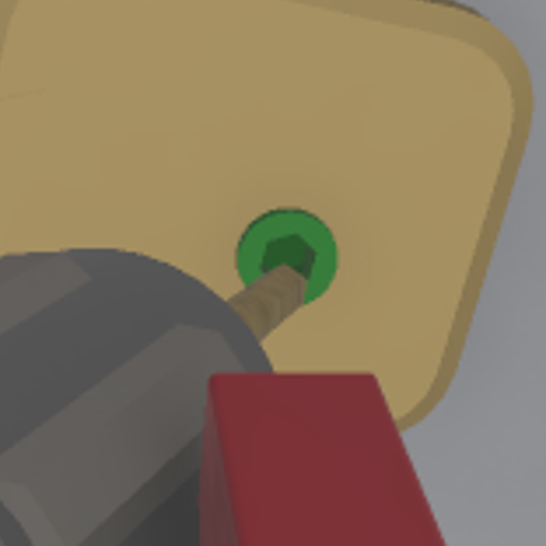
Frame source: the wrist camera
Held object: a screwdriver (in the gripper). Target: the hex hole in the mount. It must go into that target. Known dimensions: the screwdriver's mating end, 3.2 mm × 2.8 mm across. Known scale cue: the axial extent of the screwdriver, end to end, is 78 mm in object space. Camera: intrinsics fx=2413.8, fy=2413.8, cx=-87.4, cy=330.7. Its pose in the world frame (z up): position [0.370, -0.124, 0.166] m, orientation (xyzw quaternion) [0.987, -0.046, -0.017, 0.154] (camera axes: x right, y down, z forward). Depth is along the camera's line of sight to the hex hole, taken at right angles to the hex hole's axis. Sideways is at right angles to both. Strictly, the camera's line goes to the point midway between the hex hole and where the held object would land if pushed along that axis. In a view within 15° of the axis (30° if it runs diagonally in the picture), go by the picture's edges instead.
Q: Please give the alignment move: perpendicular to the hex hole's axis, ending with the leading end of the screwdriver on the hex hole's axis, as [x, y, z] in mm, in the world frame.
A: [1.7, -1.7, 0.0]

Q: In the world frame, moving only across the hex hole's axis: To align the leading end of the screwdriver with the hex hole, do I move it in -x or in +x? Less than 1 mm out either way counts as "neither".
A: +x

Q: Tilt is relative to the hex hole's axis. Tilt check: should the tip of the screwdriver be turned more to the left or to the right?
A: left

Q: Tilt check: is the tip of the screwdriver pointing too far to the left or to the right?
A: right

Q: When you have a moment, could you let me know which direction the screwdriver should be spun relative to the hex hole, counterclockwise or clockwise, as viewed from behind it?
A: Clockwise

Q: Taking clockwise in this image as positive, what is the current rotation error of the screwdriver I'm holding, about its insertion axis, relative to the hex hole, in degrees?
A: -13°

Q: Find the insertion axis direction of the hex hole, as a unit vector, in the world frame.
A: [0.00, 0.00, -1.00]

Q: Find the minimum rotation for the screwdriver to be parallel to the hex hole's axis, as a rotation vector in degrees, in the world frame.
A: [7, 20, 0]

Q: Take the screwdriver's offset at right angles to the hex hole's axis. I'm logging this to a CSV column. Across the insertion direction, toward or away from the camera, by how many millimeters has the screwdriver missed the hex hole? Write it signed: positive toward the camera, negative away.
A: 2.2

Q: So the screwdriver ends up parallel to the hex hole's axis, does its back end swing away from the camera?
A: yes

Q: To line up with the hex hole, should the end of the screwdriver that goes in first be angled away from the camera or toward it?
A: toward
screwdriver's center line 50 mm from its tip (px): (35, 490)
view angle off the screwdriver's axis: 17°
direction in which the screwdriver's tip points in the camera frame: [0.36, -0.20, 0.91]
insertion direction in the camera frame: [0.02, -0.31, 0.95]
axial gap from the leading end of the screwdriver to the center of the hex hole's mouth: 11.8 mm
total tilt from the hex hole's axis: 21°
